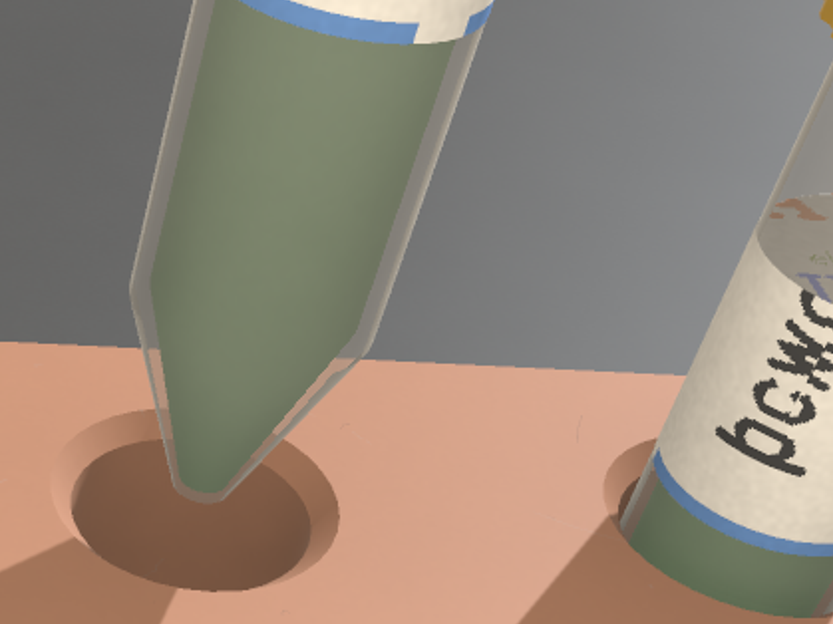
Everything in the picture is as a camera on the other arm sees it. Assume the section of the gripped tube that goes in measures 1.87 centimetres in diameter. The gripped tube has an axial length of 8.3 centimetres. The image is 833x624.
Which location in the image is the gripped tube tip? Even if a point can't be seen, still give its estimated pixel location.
[200, 485]
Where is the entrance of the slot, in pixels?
[194, 494]
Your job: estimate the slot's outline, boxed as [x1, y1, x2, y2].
[73, 421, 316, 575]
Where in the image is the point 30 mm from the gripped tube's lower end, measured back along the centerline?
[299, 142]
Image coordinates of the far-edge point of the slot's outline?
[210, 425]
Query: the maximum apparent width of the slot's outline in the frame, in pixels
245 px
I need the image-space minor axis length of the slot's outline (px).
149 px
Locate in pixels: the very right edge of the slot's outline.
[315, 518]
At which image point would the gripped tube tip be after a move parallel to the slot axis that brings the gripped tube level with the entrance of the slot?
[197, 498]
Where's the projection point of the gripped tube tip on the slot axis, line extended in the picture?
[197, 482]
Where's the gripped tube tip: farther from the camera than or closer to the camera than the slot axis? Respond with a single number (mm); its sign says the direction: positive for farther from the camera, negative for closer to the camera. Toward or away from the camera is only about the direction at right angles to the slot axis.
0
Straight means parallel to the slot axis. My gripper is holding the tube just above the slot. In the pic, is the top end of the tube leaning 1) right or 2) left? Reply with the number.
1
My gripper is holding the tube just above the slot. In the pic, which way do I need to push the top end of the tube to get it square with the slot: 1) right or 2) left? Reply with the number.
2
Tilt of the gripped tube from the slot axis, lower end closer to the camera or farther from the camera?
closer
